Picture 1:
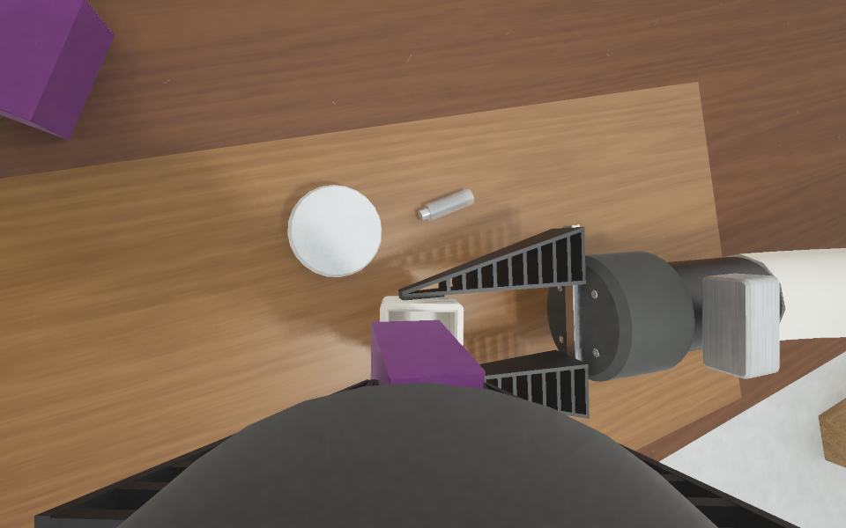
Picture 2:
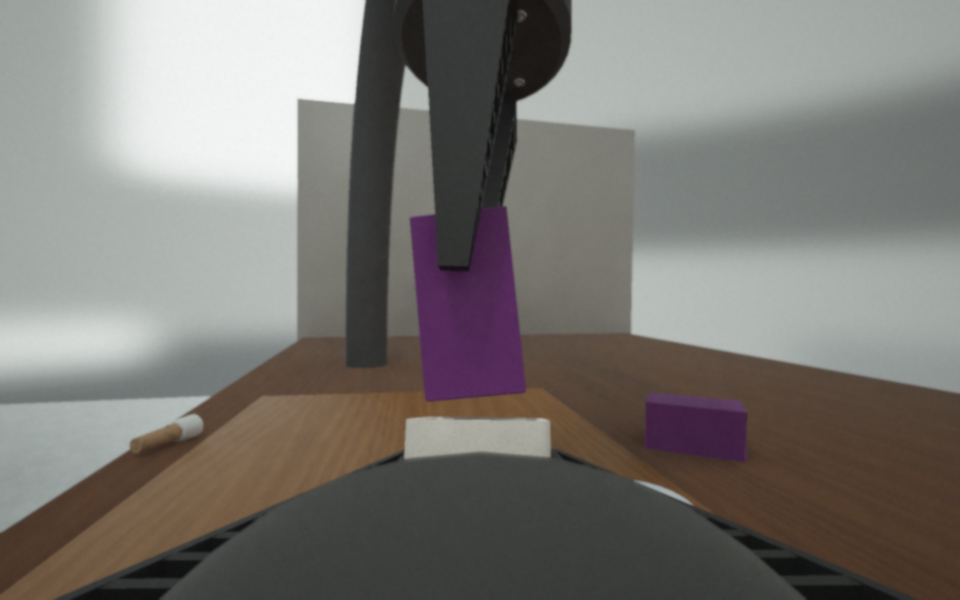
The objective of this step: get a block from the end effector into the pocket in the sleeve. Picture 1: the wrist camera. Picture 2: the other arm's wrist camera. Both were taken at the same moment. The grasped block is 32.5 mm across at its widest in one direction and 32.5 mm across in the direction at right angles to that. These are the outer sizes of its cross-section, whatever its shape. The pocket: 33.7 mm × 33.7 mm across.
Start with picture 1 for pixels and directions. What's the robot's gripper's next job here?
Tilt the block's back end 9° left and 6° up in the image, pivoting on its tip. Shift the block 8.4 mm right and 1.4 mm up in the image. Then push it straight in.
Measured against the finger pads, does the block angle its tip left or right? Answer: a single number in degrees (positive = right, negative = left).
-14
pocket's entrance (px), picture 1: (421,345)
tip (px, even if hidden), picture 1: (404,353)
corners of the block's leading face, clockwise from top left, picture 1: (372,322), (437,320), (435,382), (371,386)
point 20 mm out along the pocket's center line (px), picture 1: (423,356)
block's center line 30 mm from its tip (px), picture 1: (417,380)
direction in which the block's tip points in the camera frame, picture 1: [-0.22, -0.15, 0.96]
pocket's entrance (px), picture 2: (481,418)
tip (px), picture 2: (479,391)
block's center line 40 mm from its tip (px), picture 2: (468,280)
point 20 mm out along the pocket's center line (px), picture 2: (482,358)
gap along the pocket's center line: 9.2 mm
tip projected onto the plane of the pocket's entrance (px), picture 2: (478,418)
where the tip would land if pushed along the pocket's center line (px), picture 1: (404,348)
